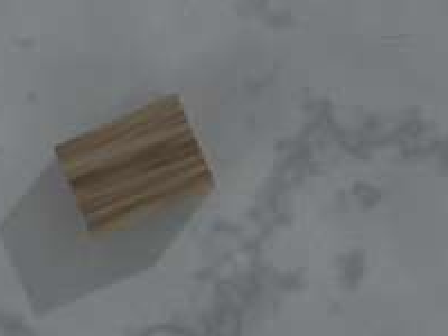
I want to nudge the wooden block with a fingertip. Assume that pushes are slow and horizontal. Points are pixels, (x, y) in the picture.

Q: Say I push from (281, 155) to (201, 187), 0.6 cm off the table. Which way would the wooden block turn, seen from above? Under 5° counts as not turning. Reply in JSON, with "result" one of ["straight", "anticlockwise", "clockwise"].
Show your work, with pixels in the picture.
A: In the picture, it goes mostly left.
The center of mass is at (136, 166).
The push's line passes below the center of mass.
Pushing left, below the center of mass, turns it clockwise.
Answer: {"result": "clockwise"}
